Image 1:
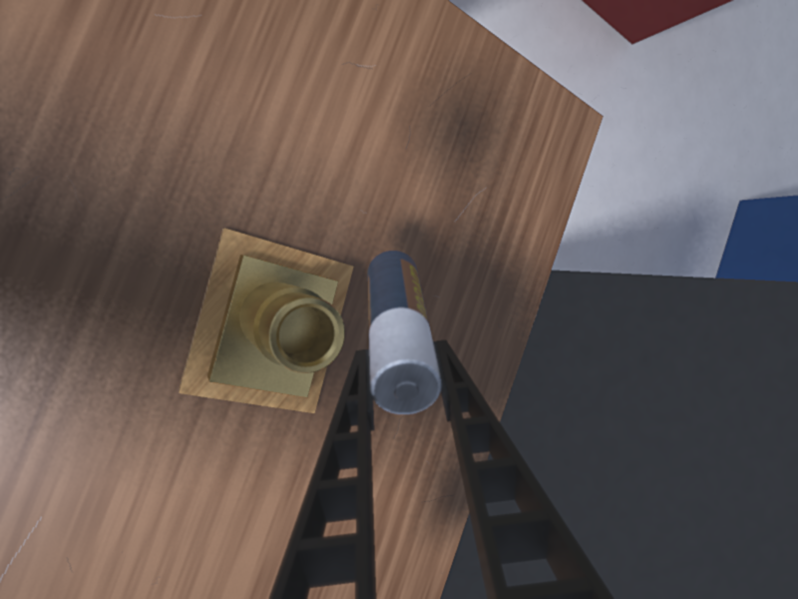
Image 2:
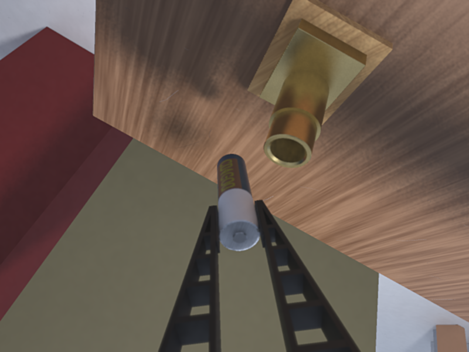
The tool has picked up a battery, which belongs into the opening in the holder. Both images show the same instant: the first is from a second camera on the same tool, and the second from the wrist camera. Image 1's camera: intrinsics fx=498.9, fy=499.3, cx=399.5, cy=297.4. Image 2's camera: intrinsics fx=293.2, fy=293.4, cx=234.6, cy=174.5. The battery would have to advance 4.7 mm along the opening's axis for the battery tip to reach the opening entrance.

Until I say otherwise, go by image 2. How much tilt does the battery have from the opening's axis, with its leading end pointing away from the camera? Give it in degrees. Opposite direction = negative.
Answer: 28

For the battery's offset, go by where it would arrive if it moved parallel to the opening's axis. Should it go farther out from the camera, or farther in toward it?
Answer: Farther in toward the camera, 24.9 mm.

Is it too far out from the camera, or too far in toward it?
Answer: Too far out from the camera, 24.9 mm.

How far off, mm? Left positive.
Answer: 28.3 mm

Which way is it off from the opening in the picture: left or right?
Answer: Left

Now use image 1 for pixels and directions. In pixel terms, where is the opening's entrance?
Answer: (308, 335)

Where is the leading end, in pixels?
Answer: (392, 272)

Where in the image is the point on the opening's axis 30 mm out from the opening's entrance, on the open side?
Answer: (334, 350)

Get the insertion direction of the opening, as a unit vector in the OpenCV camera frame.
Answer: [-0.43, -0.08, 0.90]

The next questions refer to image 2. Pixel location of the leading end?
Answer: (231, 166)

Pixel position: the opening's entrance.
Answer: (286, 152)

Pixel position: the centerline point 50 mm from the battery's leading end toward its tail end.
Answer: (237, 215)

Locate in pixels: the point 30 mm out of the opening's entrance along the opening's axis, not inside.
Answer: (274, 195)

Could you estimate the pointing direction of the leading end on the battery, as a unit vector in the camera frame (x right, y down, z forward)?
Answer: [-0.07, -0.50, 0.86]

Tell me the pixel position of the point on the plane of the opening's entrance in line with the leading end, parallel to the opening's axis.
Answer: (233, 160)

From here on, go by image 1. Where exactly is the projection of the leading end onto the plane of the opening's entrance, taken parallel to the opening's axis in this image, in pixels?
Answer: (387, 272)

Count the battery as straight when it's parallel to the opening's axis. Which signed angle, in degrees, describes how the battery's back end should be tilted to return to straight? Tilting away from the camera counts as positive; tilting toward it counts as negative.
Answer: +13°

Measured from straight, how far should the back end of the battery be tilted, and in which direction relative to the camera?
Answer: 13°, away from the camera
